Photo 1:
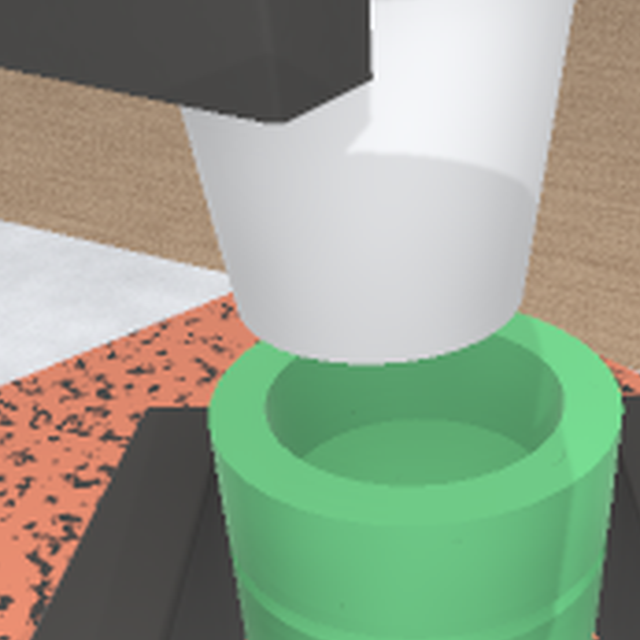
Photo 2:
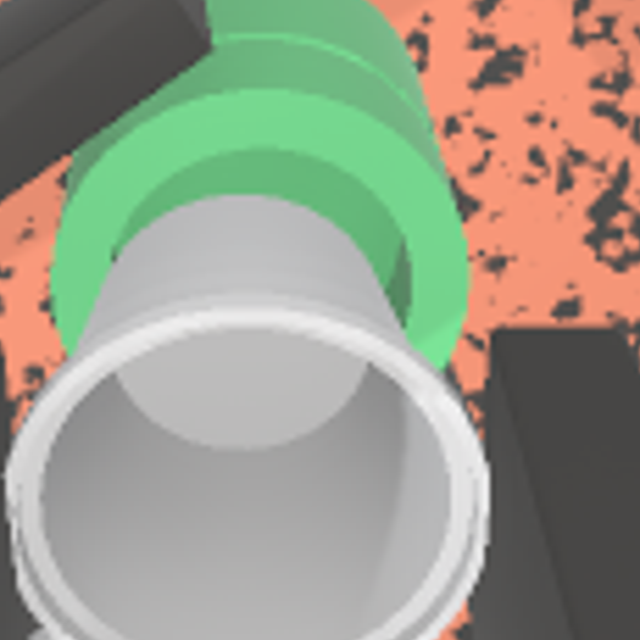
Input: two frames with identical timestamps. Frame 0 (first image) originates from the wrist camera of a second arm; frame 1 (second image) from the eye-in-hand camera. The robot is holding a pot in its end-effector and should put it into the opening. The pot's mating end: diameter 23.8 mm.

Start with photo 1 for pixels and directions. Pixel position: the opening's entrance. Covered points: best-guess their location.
[414, 395]
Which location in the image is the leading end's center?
[379, 291]
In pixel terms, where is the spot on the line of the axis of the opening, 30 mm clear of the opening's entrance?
[405, 38]
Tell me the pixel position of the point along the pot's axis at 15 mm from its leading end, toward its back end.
[369, 105]
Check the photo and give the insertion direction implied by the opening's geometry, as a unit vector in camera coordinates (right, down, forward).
[0.03, 0.76, 0.64]
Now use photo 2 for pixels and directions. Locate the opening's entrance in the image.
[259, 293]
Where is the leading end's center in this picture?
[240, 330]
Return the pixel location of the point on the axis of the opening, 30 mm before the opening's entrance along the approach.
[267, 482]
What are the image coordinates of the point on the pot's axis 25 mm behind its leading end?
[245, 500]
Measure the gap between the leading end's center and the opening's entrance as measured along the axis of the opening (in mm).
11 mm
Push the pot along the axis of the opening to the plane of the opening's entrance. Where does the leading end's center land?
[239, 273]
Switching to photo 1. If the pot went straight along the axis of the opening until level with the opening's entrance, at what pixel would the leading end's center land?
[384, 398]
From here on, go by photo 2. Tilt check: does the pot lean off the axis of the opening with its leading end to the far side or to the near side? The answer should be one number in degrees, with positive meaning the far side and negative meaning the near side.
0
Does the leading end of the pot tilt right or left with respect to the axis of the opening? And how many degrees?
0°
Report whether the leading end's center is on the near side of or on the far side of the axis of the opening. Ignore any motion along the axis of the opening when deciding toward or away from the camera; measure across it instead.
near side
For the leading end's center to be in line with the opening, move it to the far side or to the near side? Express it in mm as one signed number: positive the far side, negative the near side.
2
